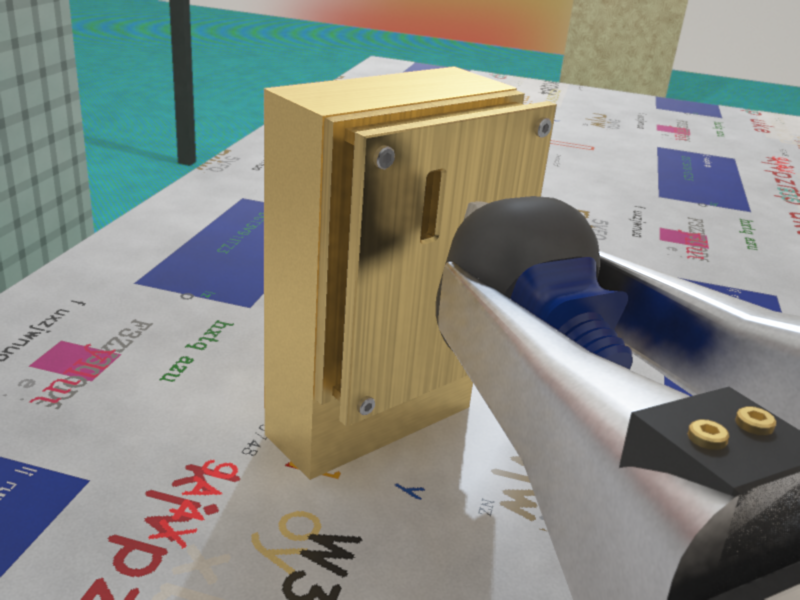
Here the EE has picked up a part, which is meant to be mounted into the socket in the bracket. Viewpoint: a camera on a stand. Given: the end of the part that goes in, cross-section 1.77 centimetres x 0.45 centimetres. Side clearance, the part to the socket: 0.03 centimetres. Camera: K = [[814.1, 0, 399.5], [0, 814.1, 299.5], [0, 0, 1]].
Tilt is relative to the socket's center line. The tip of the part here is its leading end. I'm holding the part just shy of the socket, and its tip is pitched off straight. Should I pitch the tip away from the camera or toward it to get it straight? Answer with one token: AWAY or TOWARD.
TOWARD
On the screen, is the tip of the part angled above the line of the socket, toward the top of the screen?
Yes
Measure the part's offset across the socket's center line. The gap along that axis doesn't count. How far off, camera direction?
4.7 mm too far from the camera.
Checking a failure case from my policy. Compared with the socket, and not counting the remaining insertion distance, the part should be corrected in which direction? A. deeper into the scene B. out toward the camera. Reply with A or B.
B
